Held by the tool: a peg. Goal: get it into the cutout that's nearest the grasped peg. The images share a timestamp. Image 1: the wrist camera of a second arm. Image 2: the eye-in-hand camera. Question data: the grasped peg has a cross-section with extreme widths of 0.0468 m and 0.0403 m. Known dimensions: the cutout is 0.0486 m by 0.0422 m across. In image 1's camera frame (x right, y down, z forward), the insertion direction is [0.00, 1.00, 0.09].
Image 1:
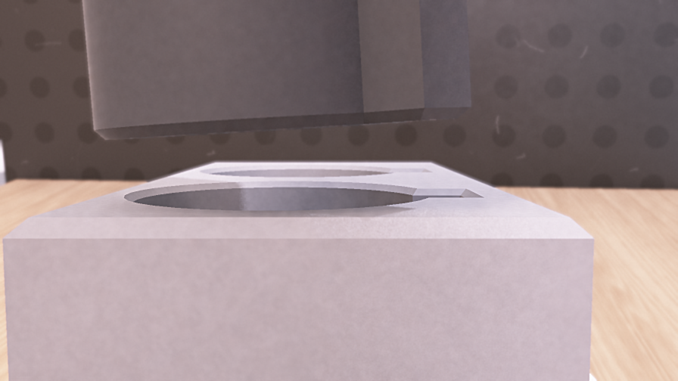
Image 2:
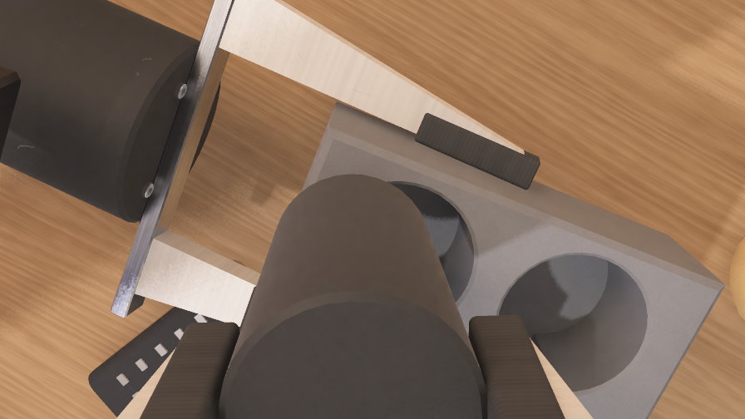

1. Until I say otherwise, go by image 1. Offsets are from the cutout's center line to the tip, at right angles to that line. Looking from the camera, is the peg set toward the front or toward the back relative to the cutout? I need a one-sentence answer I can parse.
It is set toward the front.
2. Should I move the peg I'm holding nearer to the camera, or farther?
I should move it farther.
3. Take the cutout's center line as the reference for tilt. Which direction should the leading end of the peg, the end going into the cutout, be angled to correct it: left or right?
left
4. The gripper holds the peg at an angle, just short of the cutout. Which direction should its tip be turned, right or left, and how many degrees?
Left, 3 degrees
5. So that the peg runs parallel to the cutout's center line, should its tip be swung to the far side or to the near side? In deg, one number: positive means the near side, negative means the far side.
-1
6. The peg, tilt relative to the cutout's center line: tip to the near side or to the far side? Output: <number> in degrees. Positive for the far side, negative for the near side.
-1
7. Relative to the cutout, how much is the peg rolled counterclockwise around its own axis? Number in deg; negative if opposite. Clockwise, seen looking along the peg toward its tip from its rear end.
-36
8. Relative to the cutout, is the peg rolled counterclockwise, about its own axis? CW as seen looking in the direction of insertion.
No
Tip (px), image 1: (261, 130)
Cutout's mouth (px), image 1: (280, 192)
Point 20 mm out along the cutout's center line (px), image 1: (279, 55)
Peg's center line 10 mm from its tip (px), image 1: (256, 51)
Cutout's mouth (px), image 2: (396, 259)
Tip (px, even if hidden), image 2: (352, 249)
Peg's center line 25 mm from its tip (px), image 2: (352, 281)
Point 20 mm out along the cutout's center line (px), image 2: (399, 288)
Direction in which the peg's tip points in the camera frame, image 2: [-0.03, -0.24, 0.97]
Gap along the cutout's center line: 9.1 mm
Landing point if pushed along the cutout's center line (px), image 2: (352, 238)
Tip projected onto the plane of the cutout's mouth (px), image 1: (262, 202)
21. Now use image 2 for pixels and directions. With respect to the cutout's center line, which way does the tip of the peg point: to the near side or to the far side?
Far side
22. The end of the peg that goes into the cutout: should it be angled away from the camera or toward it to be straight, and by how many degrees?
Toward the camera, 3°
